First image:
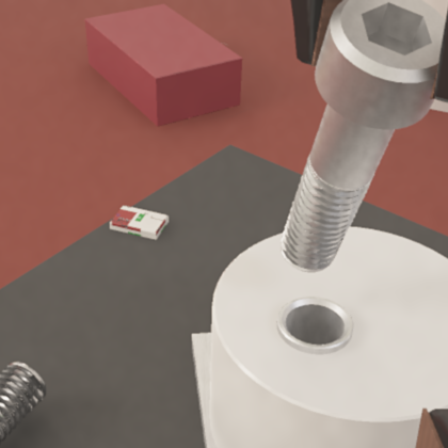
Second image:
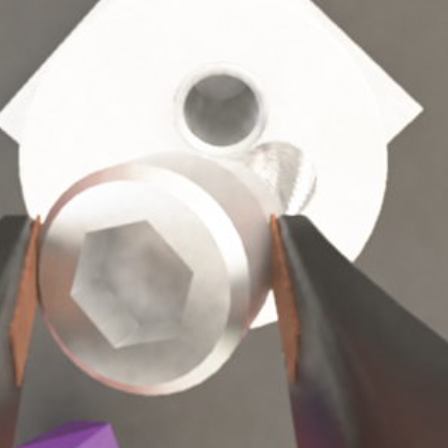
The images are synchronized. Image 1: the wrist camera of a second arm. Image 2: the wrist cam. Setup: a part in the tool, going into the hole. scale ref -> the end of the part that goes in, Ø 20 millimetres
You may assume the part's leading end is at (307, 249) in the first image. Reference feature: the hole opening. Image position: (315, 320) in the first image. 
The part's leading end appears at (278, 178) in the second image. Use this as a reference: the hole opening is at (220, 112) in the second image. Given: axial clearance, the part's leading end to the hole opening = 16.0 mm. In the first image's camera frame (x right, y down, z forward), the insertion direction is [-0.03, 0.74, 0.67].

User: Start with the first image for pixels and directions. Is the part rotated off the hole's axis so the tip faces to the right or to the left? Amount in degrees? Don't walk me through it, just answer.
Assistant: 9° left
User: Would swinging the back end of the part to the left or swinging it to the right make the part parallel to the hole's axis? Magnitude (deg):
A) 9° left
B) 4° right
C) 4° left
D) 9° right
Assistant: A
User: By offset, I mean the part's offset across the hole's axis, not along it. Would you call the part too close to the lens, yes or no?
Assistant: No
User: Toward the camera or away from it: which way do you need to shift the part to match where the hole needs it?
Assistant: Toward
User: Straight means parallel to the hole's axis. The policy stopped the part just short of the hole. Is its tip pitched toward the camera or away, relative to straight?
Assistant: Its tip is pitched away from the camera.
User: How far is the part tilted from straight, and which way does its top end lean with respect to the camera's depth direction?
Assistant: 18 degrees, top end toward the camera
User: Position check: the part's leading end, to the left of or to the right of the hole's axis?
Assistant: Left
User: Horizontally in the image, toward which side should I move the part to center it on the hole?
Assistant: The right.
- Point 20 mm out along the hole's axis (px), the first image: (322, 275)
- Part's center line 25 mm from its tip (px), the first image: (324, 206)
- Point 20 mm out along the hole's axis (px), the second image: (221, 134)
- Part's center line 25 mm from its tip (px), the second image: (254, 195)
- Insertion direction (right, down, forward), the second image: [0.05, -0.26, 0.97]
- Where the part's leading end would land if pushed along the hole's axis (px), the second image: (273, 158)
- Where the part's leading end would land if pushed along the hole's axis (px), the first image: (302, 285)
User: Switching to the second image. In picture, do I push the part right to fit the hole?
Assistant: No
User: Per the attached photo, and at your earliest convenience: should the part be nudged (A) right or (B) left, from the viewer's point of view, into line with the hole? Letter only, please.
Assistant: B
